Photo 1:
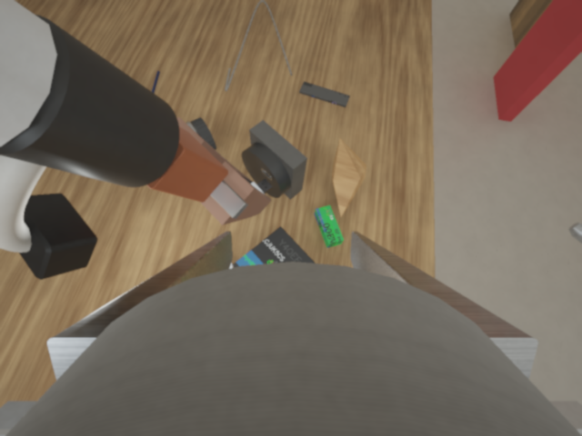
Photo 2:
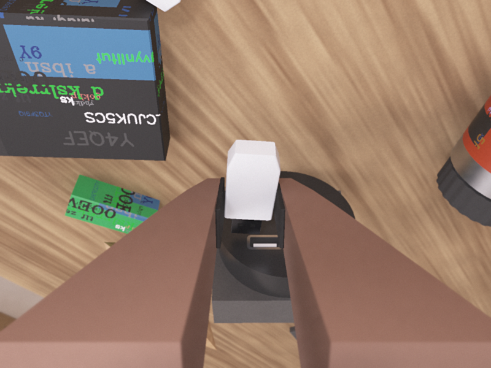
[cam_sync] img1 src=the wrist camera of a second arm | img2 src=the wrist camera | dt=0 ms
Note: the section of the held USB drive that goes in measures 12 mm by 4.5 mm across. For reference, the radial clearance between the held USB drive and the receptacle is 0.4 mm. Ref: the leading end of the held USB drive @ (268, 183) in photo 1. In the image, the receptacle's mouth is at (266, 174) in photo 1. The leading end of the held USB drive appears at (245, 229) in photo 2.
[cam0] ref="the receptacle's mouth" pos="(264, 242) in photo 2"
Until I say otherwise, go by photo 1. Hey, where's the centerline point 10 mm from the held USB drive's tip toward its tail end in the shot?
(261, 188)
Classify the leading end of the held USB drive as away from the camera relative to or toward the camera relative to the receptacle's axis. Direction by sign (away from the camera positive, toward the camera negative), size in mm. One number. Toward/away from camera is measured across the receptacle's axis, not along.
-0.7
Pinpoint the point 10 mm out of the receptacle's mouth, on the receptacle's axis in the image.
(259, 180)
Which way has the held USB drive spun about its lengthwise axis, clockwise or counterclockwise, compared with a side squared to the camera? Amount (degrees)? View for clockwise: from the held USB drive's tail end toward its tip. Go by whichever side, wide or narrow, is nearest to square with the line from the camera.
Can't tell exactly from this view: probably between 6° counterclockwise and 45° counterclockwise. A closer look or another angle would help.
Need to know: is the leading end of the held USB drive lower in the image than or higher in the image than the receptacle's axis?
lower
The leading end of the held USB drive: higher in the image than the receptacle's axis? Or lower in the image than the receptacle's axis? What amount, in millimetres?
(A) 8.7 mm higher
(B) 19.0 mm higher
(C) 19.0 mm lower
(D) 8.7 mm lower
D
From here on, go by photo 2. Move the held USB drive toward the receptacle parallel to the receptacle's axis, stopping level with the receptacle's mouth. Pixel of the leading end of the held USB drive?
(245, 236)
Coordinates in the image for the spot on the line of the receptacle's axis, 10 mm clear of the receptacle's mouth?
(265, 226)
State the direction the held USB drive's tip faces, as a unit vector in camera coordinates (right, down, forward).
[-0.08, 0.71, 0.69]
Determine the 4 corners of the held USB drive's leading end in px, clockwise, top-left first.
(231, 224), (259, 226), (259, 234), (230, 233)
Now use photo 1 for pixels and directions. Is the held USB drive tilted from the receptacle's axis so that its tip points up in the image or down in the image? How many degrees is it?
down, 4°
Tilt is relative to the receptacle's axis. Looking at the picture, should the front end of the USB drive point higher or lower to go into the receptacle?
higher
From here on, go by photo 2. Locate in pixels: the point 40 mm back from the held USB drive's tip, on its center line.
(254, 156)
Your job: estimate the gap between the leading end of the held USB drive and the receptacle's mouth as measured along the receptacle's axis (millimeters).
4.5 mm
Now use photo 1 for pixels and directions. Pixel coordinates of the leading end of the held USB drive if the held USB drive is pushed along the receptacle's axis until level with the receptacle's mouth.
(272, 180)
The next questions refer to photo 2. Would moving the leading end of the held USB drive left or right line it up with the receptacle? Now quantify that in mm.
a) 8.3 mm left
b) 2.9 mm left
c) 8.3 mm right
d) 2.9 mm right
c
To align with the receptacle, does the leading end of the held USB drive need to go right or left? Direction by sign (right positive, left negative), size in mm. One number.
+8.3
